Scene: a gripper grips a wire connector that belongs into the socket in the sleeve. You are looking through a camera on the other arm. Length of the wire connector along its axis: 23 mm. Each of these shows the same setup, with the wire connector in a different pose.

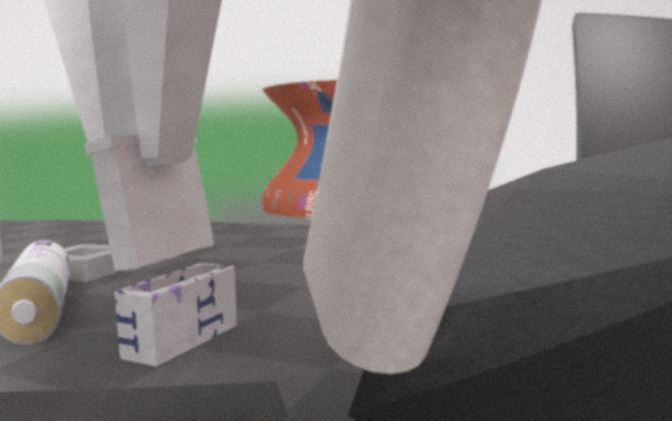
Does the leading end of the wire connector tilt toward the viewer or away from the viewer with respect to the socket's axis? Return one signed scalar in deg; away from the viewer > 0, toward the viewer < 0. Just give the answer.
-5.3
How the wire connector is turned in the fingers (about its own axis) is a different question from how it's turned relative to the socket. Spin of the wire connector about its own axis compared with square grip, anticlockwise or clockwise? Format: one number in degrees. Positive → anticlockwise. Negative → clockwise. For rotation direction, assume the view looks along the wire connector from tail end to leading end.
0.0
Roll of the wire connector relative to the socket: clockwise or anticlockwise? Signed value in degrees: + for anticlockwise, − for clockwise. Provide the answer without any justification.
+0.7
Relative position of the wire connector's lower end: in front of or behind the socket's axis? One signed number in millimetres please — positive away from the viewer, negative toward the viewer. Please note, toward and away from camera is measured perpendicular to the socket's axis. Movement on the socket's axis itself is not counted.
+1.1
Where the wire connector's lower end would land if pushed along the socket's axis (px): [169, 276]

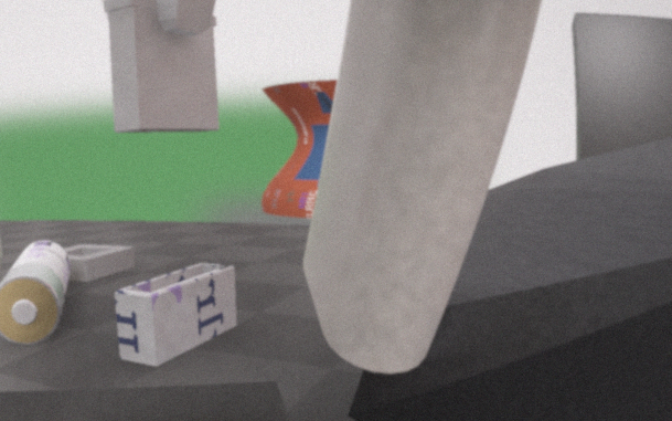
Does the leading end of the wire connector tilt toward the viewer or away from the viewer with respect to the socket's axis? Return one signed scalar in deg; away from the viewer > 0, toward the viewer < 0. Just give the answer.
0.0
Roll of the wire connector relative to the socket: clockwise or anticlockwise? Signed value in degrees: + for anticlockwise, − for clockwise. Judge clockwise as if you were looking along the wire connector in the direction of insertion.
0.0
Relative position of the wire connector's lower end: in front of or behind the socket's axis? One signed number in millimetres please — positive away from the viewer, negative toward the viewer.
0.0
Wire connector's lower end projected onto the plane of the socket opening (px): [178, 277]

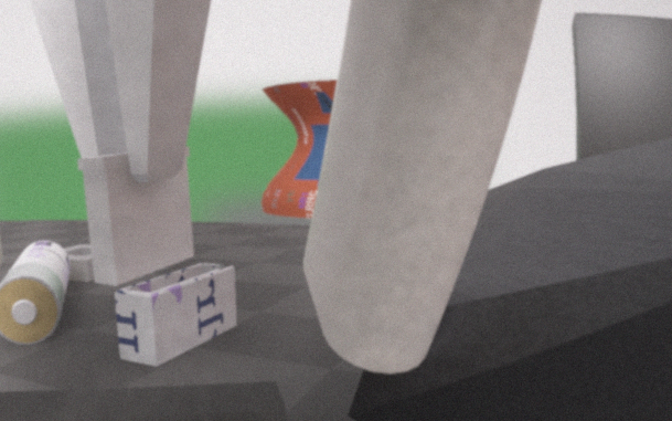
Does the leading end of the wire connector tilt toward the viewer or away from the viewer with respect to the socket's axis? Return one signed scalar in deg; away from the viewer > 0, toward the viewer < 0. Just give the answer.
+2.0
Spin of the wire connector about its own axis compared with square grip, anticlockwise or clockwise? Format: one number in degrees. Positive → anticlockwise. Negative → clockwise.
0.0
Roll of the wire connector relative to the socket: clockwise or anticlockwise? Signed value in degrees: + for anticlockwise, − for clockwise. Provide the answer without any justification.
0.0
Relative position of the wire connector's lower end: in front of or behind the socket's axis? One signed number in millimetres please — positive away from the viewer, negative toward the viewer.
+5.4
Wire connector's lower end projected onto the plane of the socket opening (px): [147, 273]

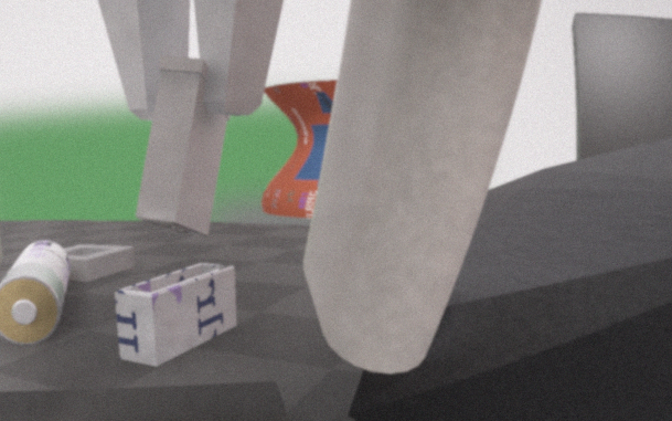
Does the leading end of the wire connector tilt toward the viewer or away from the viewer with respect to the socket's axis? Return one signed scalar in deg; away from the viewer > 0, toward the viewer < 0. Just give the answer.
-9.7
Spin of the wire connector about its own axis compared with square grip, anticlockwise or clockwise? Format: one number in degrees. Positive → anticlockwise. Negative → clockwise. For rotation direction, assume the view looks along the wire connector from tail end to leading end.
+22.5
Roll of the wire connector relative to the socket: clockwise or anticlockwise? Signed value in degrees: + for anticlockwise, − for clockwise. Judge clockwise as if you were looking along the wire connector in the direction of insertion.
+21.9
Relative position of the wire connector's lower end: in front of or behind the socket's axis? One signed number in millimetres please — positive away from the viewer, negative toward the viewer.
-18.1
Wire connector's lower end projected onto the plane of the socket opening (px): [179, 300]

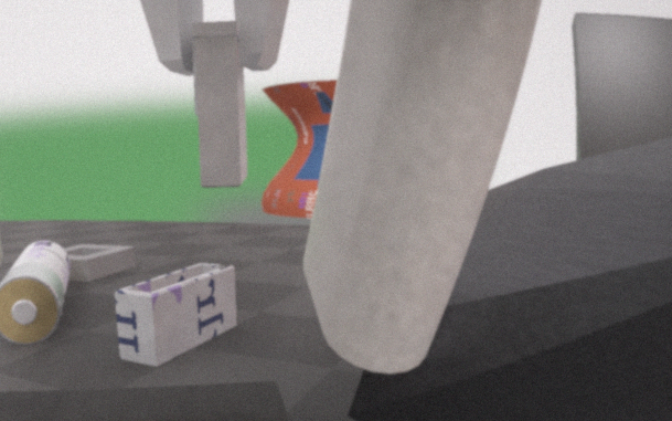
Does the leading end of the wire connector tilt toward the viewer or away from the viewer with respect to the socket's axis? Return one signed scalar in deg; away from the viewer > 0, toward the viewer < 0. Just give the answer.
+0.8
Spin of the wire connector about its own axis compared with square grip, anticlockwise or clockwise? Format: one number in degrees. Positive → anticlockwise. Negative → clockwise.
+12.3
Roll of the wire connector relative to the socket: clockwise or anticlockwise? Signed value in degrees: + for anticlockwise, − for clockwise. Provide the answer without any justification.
+27.1
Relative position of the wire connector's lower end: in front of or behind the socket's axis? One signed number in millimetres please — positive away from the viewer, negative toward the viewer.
-14.6
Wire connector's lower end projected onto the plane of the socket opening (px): [231, 293]

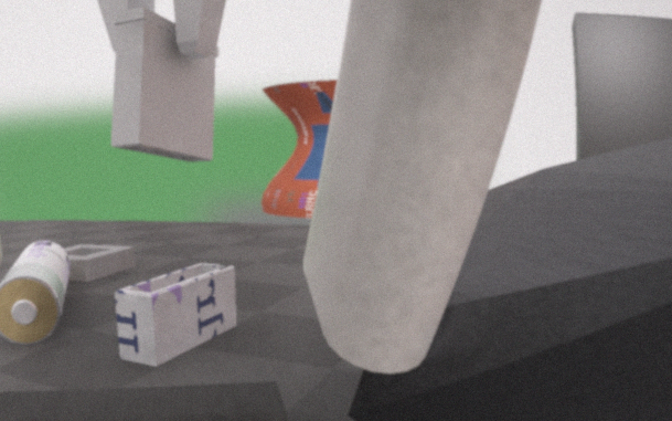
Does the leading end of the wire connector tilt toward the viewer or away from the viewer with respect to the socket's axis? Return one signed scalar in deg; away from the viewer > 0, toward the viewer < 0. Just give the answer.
-6.6
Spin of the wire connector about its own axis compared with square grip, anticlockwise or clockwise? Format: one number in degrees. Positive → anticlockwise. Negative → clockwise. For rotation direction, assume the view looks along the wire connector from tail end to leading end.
-10.9
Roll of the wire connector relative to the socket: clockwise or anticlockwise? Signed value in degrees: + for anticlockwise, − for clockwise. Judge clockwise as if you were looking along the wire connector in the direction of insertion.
+4.2
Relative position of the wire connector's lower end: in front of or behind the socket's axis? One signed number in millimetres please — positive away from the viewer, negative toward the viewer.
-2.9
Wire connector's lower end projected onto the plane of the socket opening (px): [173, 280]

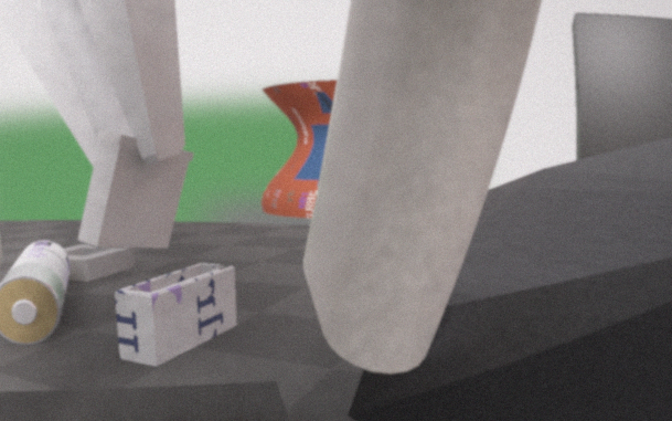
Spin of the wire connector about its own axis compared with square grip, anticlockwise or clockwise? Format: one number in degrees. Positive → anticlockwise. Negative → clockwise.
+4.5
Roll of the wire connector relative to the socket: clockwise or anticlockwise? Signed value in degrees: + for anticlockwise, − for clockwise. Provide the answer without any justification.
0.0
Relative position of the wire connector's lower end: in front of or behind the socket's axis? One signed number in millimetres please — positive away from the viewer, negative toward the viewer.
+19.6
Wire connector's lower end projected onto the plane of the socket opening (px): [126, 262]

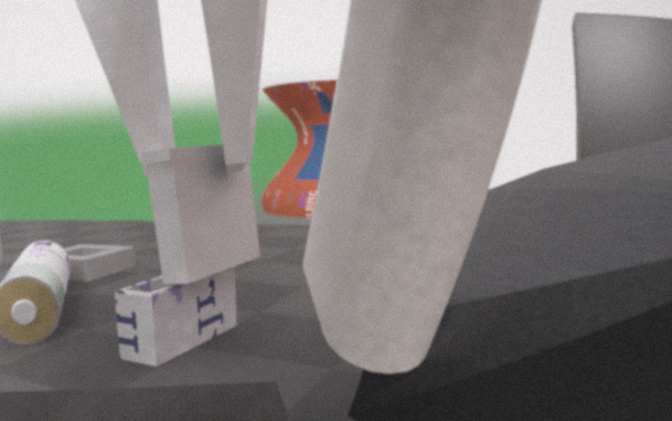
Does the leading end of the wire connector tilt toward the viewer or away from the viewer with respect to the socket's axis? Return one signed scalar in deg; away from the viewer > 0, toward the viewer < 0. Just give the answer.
-2.0
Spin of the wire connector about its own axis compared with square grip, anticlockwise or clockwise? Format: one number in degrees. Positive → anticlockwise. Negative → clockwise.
-26.1
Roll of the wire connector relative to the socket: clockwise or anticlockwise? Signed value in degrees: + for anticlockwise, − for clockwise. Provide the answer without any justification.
-1.7
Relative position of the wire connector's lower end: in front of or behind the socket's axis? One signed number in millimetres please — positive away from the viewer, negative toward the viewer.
+0.1
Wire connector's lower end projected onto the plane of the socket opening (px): [215, 275]
